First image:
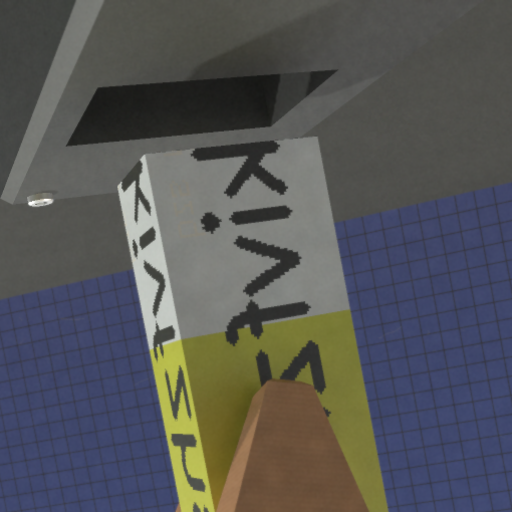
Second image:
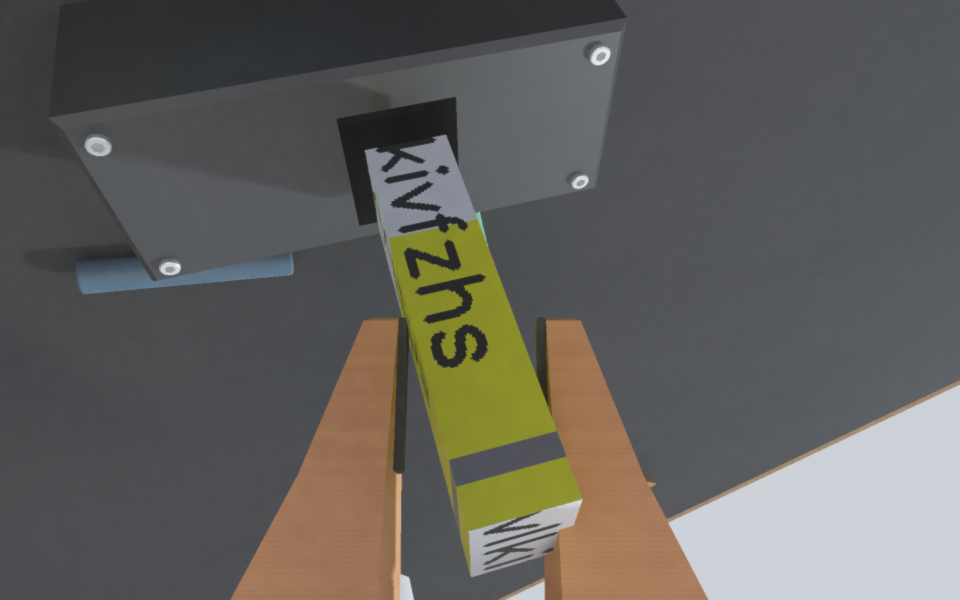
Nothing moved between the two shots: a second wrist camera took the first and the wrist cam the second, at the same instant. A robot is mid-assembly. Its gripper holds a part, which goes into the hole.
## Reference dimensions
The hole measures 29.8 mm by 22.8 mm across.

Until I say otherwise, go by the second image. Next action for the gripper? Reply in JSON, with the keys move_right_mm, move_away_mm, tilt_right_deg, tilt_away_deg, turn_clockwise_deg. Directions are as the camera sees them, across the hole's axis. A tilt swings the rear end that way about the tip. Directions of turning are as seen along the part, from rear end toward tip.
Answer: {"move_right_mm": -0.1, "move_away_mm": 1.1, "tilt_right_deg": 0, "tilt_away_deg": 0, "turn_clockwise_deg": 0}
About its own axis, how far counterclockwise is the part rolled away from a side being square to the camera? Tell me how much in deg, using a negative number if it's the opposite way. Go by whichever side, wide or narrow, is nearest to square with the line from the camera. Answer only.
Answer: -8
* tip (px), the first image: [214, 161]
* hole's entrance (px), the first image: [196, 109]
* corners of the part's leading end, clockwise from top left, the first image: [144, 153], [317, 135], [272, 168], [117, 185]
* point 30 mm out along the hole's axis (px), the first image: [240, 342]
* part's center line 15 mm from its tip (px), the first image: [237, 277]
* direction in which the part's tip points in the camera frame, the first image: [-0.19, -0.98, -0.03]
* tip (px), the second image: [410, 185]
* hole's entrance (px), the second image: [404, 166]
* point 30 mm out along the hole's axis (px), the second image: [439, 279]
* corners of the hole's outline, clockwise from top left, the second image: [336, 118], [456, 96], [460, 204], [359, 226]
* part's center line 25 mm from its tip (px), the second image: [441, 283]
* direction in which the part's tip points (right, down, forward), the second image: [-0.27, -0.78, 0.56]
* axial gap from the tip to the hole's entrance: 6.8 mm
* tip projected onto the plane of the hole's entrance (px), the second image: [403, 162]
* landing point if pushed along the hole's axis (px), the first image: [204, 108]
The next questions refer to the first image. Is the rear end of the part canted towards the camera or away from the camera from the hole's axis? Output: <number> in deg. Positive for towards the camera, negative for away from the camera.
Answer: 0
